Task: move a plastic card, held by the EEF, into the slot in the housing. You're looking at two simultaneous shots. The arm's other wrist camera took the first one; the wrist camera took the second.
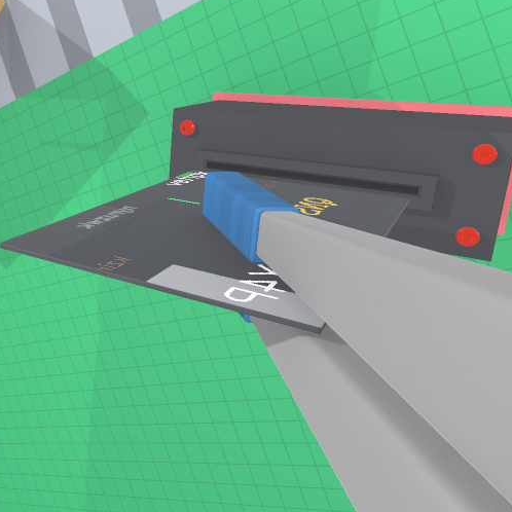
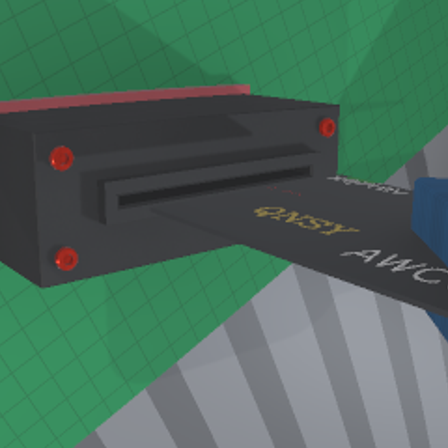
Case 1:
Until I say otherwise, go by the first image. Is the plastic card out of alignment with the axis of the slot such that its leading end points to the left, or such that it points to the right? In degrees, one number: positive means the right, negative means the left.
0

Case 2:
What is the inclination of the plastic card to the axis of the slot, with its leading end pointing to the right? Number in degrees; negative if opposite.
0

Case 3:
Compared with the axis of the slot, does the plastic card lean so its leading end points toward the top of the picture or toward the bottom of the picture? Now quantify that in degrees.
0 degrees

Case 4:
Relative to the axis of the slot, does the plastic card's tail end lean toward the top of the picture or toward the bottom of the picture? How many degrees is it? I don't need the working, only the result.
0 degrees
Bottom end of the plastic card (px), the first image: x=290, y=184
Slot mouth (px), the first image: x=301, y=177
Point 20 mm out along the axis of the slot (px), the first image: x=279, y=190
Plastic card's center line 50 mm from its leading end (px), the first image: x=219, y=227
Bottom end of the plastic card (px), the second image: x=255, y=190
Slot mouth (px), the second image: x=225, y=184
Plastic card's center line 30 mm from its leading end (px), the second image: x=362, y=219
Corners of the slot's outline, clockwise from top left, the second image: x=121, y=196, x=310, y=166, x=310, y=174, x=121, y=206
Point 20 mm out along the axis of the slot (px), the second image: x=287, y=200
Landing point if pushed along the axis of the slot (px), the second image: x=226, y=183
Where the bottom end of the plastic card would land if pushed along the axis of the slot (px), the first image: x=300, y=178
